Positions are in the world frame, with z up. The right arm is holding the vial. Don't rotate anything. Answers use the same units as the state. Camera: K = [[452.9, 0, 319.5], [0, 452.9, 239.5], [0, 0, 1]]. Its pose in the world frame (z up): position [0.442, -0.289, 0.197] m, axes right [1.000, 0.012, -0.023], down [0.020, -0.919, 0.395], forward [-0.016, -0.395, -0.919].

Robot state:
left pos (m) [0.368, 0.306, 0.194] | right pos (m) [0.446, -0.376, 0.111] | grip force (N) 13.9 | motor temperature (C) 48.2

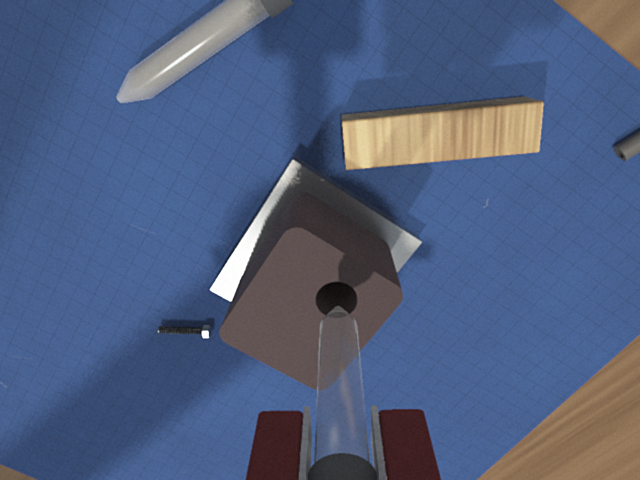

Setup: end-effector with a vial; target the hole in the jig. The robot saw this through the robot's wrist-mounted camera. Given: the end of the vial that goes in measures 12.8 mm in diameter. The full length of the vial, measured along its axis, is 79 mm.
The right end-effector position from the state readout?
[0.446, -0.376, 0.111]
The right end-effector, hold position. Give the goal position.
[0.446, -0.376, 0.111]
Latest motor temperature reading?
48.2 C
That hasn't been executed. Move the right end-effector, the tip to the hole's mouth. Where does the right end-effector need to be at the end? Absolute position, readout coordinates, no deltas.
[0.446, -0.376, 0.104]
